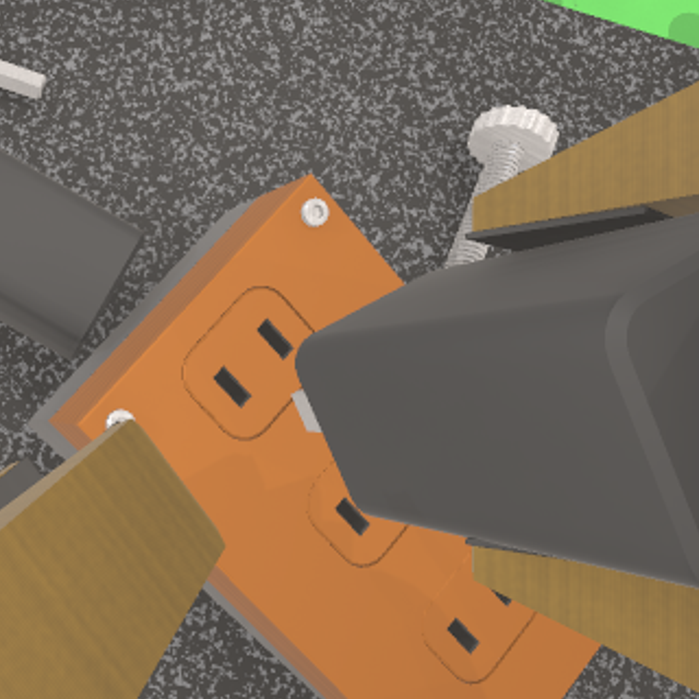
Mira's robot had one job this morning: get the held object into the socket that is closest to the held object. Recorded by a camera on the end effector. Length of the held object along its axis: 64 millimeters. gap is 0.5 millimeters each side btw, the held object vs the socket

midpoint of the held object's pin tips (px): (334, 392)
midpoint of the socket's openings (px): (253, 362)
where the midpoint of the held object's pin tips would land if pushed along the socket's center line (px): (250, 392)
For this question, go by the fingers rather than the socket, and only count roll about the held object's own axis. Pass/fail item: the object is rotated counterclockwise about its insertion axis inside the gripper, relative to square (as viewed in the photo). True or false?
True
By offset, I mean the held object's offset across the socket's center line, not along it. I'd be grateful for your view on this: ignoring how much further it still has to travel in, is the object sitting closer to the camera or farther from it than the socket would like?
closer
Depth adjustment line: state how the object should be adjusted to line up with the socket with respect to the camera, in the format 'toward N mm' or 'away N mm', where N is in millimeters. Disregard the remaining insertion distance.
away 1.0 mm
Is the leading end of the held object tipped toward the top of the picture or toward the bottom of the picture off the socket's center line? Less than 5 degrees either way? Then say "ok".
ok
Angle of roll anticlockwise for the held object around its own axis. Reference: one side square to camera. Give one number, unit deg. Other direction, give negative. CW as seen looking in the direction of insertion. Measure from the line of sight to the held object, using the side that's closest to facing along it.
+25
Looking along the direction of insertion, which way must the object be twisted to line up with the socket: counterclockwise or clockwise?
counterclockwise
